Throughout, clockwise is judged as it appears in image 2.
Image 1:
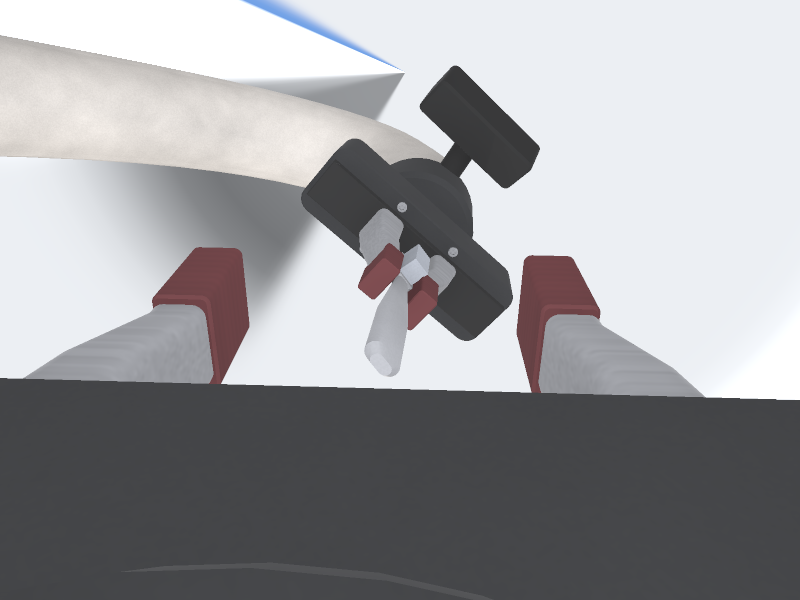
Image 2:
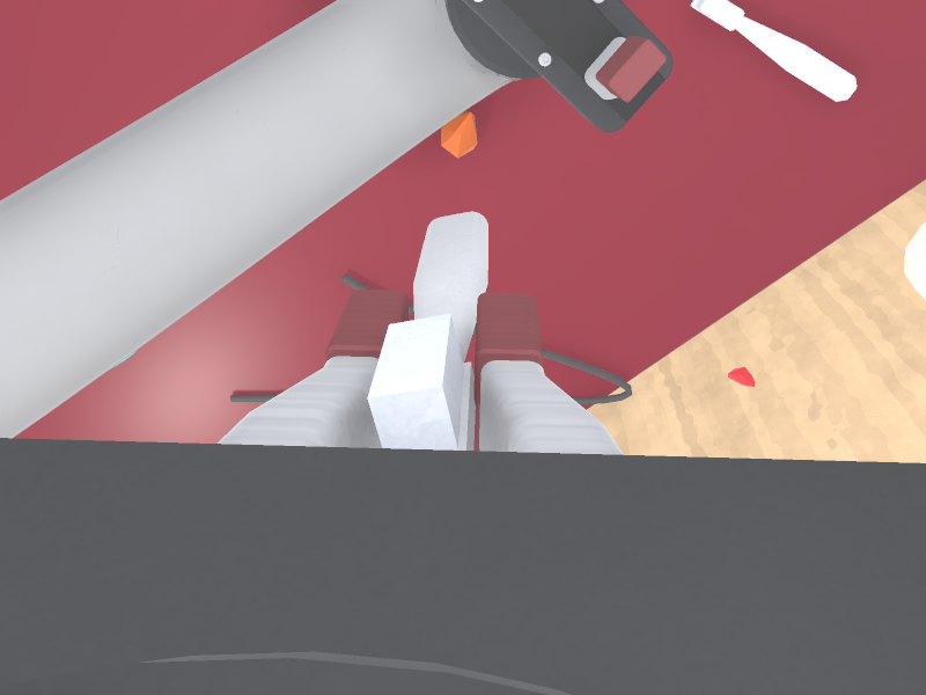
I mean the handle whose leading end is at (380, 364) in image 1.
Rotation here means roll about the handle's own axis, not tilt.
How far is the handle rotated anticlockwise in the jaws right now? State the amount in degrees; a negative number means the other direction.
12.4

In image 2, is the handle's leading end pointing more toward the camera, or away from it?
Away

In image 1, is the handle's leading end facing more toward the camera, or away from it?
Toward

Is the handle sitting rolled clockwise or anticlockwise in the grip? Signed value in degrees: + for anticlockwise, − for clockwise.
12.4
